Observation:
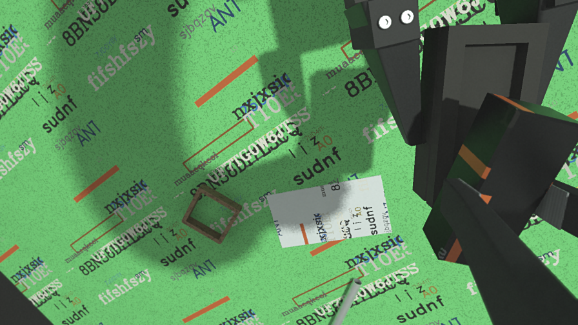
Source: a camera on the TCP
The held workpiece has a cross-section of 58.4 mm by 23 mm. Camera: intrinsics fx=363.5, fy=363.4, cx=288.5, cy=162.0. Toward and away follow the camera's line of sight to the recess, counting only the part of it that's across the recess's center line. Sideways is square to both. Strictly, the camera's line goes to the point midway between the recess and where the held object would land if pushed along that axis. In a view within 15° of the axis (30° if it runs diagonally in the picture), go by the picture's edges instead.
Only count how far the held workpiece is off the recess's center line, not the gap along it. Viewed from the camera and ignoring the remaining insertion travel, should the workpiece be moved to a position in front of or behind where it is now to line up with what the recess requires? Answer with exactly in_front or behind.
behind
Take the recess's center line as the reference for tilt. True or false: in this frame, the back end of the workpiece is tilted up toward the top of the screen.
False
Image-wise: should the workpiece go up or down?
Up
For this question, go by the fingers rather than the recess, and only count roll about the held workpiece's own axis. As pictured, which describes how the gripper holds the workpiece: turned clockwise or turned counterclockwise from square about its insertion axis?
It's held turned clockwise from square.
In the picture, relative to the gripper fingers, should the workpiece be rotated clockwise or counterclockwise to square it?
It should be rotated counterclockwise.
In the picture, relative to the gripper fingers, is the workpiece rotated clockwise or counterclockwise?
It's rotated clockwise.
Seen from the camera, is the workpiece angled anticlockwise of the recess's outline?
No
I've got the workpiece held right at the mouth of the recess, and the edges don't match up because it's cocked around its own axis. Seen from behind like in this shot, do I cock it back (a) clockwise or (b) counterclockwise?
b
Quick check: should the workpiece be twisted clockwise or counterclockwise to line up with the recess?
counterclockwise
